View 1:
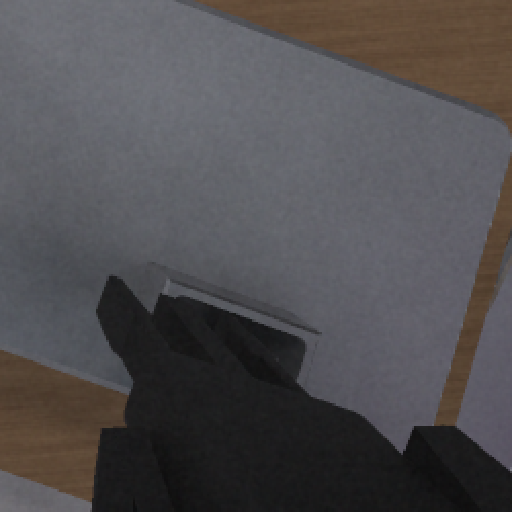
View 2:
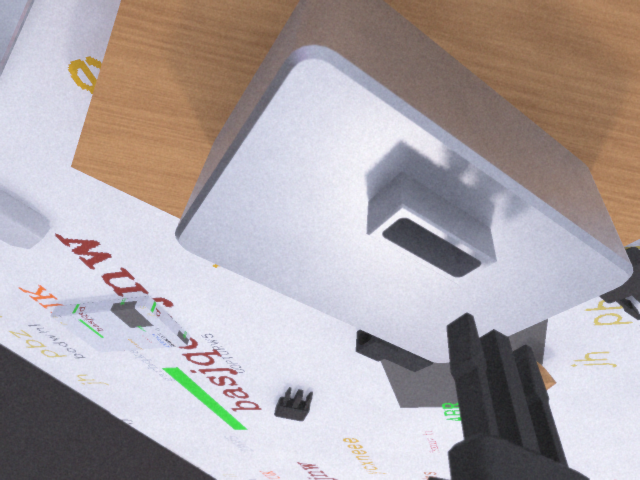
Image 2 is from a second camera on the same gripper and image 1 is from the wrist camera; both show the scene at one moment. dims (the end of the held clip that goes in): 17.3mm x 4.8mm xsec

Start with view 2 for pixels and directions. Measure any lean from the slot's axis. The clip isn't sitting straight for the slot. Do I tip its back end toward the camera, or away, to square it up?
Away
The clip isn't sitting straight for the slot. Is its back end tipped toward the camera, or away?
Toward
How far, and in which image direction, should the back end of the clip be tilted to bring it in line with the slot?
3.2° to the left
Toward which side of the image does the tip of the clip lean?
Left
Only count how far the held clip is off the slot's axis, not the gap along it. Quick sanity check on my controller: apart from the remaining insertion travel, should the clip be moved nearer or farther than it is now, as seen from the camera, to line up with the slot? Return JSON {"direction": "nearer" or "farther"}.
{"direction": "nearer"}
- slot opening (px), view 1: (235, 339)
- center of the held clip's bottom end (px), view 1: (165, 315)
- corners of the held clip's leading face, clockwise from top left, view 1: (109, 274), (234, 316), (220, 355), (95, 314)
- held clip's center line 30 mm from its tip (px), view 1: (301, 495)
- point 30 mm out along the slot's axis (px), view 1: (382, 463)
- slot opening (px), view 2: (432, 249)
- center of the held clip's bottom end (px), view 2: (489, 337)
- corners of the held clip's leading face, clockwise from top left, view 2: (445, 326), (466, 312), (532, 347), (510, 360)
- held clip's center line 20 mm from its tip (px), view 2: (518, 459)
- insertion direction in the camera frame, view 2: [0.10, -0.75, 0.66]
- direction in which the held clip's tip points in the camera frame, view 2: [0.07, -0.67, 0.74]
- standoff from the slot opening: 10.4 mm
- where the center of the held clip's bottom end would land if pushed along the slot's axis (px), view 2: (481, 287)
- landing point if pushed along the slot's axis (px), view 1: (138, 288)
